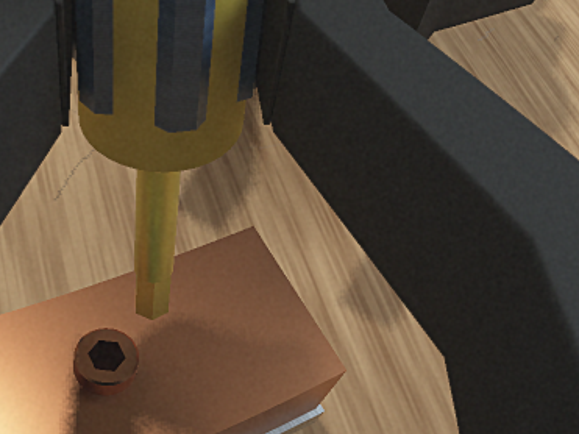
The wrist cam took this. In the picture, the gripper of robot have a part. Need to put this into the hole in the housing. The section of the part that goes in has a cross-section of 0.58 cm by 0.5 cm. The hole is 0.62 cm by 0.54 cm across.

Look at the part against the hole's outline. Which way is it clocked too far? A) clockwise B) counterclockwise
A
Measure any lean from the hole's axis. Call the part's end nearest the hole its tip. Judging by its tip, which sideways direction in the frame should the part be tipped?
Left
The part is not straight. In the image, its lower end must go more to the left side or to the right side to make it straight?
left
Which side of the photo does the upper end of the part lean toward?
The left.
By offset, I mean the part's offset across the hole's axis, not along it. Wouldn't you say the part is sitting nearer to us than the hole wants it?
No
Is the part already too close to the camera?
No
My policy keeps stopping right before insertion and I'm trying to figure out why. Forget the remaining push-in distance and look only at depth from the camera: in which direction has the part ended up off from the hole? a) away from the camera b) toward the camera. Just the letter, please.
a
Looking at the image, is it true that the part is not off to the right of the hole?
No
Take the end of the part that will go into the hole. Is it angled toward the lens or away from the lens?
Toward the lens
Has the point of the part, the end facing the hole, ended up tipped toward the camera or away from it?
Toward the camera
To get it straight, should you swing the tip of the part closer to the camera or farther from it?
farther
